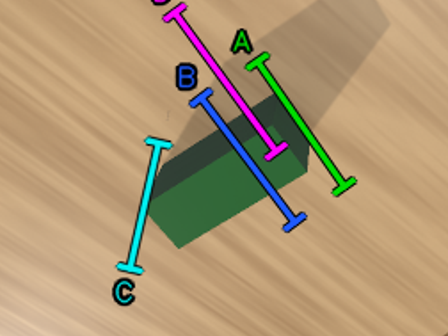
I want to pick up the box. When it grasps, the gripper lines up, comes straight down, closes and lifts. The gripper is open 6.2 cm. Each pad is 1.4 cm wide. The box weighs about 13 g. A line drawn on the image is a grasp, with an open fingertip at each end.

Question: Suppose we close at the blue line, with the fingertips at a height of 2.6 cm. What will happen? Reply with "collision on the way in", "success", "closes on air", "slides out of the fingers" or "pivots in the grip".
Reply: success
